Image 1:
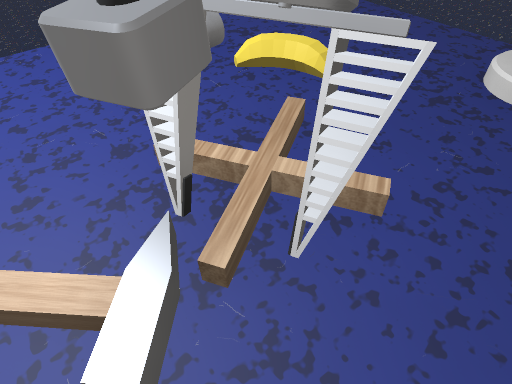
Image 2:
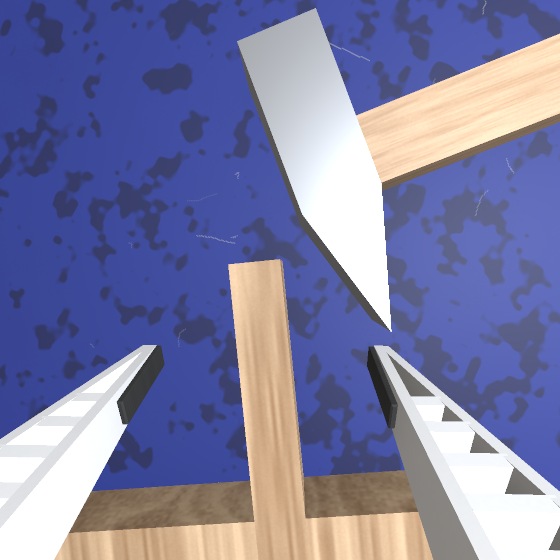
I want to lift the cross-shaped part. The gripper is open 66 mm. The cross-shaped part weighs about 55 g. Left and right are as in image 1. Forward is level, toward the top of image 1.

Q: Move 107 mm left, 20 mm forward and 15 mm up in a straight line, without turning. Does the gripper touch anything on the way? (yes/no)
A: yes
